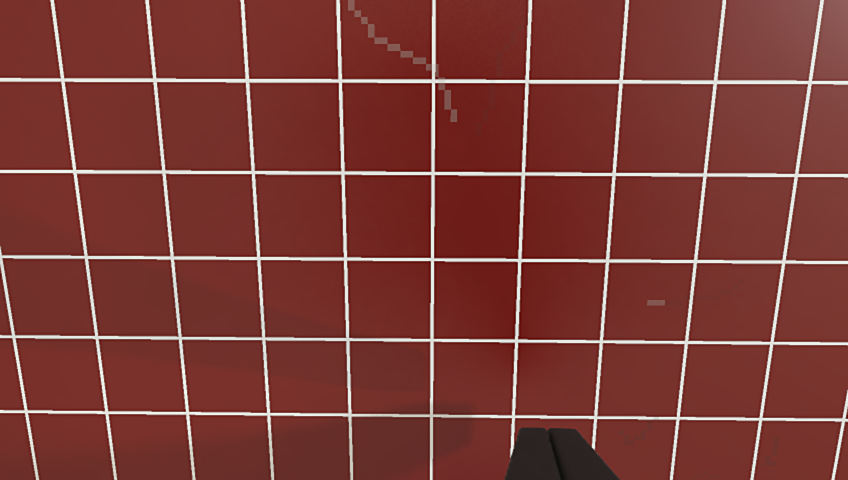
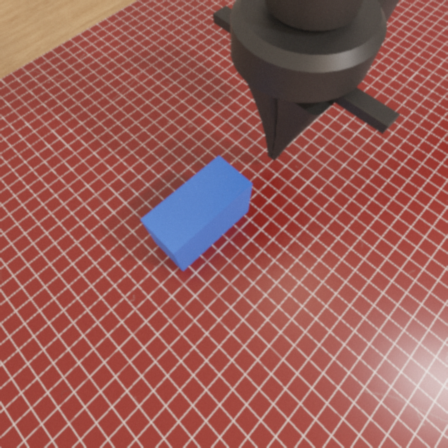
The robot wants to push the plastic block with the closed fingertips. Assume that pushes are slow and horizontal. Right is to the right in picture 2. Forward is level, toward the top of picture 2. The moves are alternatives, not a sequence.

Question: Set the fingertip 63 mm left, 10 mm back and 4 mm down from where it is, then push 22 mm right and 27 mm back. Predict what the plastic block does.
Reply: It slides, and turns clockwise by about 35° (seen from above).

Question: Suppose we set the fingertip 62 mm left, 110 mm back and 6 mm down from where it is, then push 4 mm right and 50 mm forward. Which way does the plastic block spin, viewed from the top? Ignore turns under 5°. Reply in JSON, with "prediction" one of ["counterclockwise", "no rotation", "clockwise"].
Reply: {"prediction": "clockwise"}

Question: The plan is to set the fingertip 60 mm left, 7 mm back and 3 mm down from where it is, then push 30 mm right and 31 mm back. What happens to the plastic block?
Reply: It slides, and turns clockwise by about 40° (seen from above).
